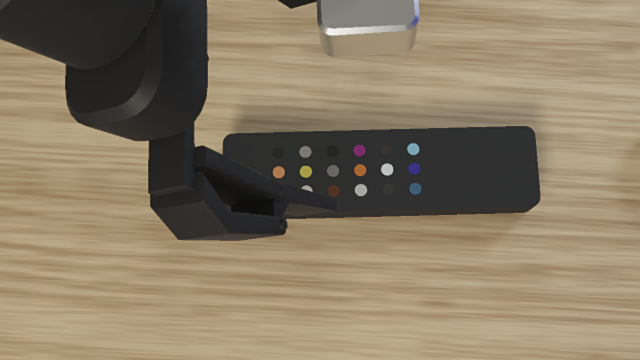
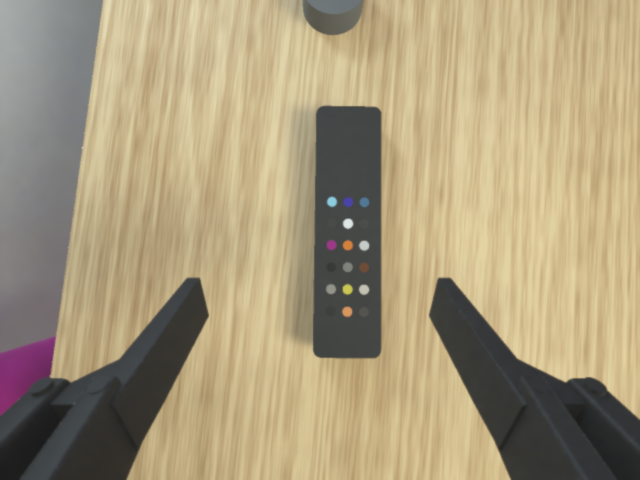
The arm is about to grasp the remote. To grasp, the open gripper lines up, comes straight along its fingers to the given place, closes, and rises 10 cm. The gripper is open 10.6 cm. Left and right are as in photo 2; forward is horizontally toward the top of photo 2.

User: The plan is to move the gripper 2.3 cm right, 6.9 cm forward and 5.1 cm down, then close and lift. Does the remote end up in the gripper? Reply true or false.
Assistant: false

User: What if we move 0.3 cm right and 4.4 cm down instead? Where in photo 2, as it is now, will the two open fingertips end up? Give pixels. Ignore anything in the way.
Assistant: (239, 286) and (408, 286)

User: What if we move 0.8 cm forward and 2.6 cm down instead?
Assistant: (224, 275) and (413, 275)

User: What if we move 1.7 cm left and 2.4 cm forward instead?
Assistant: (170, 246) and (396, 246)
